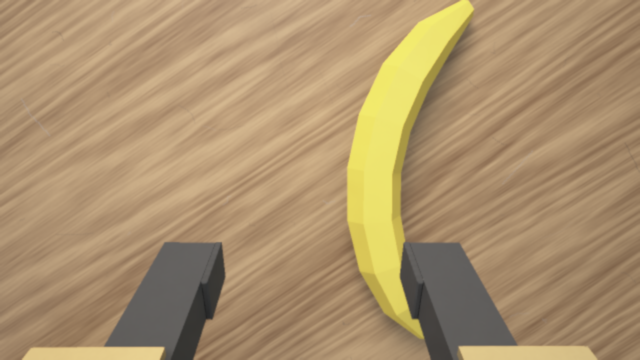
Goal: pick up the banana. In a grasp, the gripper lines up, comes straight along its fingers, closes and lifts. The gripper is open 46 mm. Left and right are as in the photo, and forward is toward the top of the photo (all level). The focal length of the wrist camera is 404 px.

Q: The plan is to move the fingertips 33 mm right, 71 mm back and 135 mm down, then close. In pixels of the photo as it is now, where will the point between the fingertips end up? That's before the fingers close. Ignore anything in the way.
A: (367, 307)

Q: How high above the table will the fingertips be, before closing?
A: -15 mm

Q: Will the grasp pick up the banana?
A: No.
